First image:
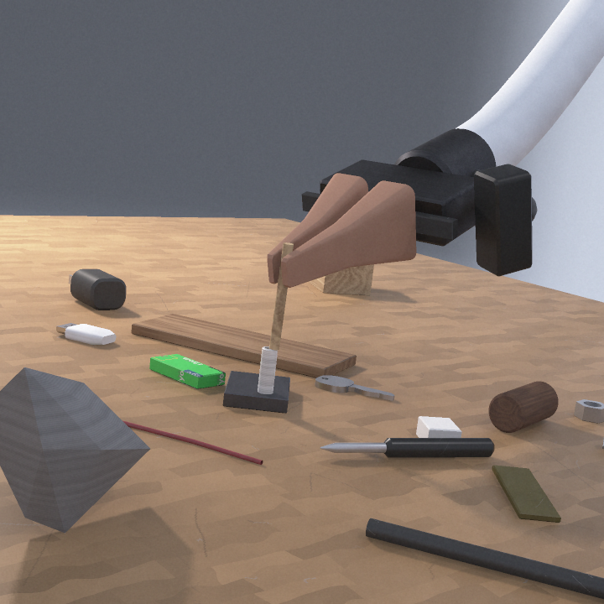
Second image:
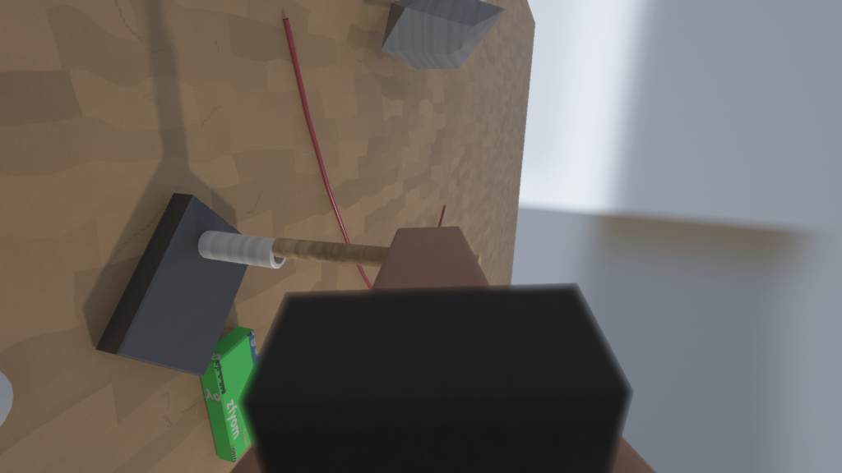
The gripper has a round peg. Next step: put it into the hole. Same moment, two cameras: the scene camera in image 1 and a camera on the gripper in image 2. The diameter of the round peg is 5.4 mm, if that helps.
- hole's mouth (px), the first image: (270, 348)
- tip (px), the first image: (274, 348)
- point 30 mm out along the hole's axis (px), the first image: (276, 292)
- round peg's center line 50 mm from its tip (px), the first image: (286, 255)
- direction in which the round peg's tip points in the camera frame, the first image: [-0.14, 0.97, 0.22]
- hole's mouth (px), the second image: (279, 254)
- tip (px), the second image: (278, 247)
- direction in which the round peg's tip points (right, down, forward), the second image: [-0.96, -0.08, 0.28]
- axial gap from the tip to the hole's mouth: 0.3 mm
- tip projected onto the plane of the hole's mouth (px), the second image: (277, 247)
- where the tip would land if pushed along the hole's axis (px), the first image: (274, 349)
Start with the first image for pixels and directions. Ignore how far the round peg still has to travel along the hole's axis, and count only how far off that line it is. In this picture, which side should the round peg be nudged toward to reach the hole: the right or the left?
It should be nudged toward the left.
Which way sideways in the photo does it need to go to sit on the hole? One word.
left
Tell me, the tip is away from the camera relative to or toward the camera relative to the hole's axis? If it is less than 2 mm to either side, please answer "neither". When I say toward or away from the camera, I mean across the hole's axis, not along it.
neither
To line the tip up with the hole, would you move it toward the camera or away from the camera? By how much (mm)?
away, 1.2 mm
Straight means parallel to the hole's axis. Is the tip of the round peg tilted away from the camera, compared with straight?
Yes
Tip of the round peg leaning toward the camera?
No
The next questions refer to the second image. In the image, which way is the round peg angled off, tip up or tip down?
Tip down
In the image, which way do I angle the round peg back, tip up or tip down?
Tip up
